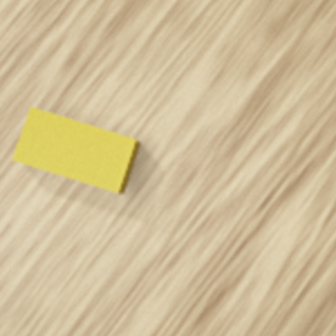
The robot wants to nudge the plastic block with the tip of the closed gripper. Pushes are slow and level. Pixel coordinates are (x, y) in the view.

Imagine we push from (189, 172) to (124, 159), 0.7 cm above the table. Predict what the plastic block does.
It slides along with almost no turn.
